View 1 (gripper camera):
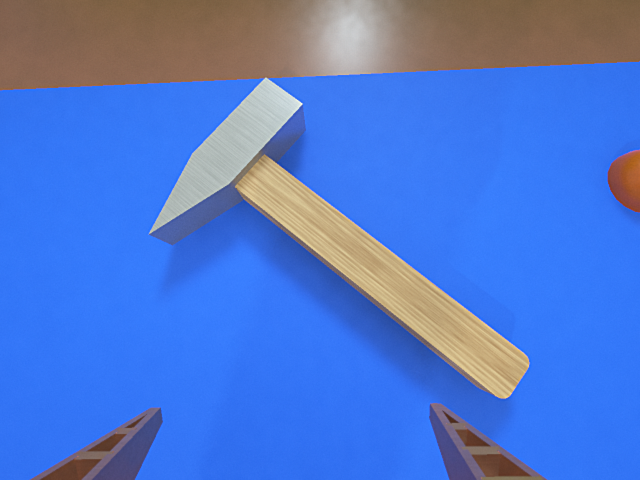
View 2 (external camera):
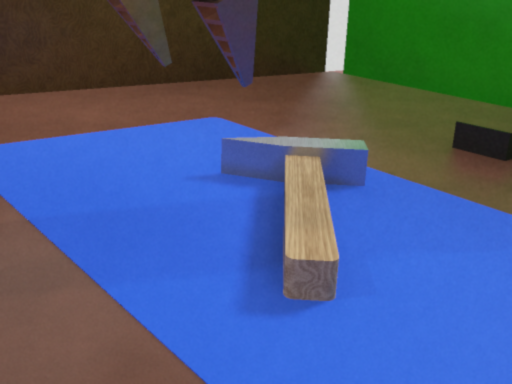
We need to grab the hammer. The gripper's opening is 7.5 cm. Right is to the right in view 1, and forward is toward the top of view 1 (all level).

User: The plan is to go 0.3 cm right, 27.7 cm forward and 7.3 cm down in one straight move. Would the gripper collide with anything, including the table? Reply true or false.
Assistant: false
